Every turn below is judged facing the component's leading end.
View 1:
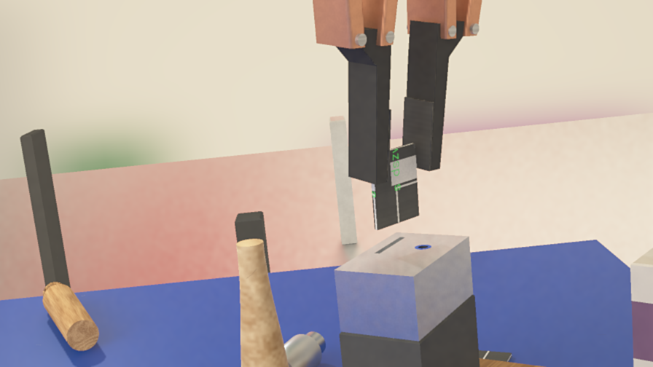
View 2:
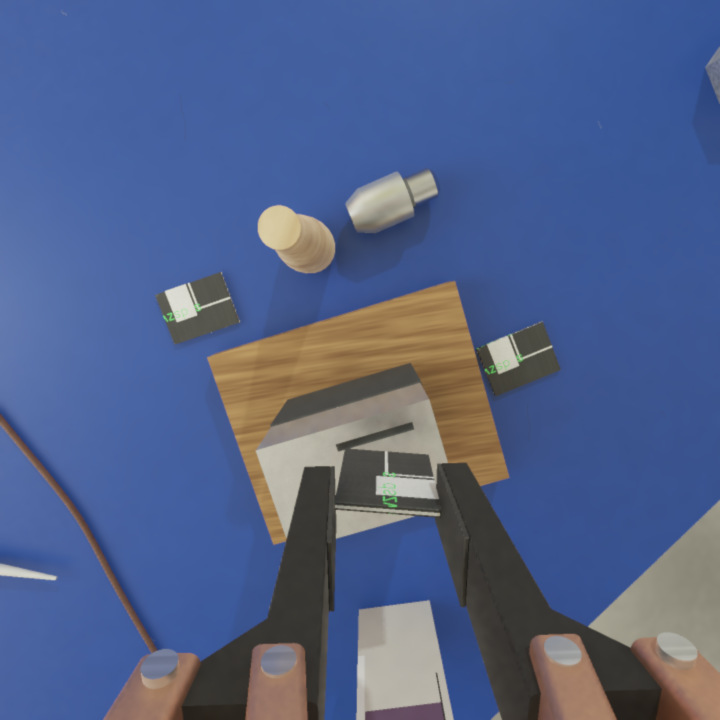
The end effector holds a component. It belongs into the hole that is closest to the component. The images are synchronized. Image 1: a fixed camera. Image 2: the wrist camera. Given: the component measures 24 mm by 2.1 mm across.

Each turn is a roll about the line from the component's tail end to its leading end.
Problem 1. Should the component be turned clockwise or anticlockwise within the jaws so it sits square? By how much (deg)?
clockwise, 4 degrees

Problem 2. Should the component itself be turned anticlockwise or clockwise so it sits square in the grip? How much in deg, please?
clockwise, 4 degrees
